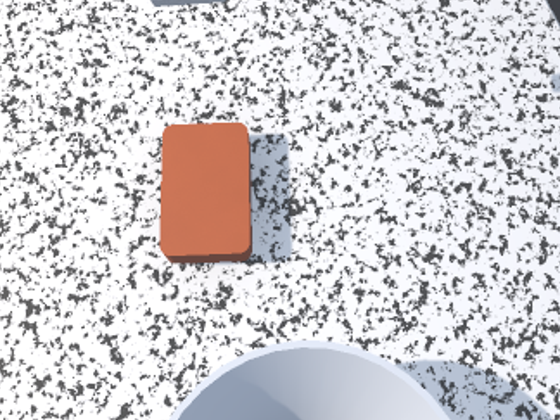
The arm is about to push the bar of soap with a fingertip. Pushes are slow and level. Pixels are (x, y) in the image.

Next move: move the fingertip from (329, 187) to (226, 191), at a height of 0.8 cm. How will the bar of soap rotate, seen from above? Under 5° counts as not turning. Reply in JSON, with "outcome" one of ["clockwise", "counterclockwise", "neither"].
{"outcome": "neither"}

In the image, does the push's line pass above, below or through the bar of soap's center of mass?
Through it

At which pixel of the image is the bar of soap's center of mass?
(207, 192)

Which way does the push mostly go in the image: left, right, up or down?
left
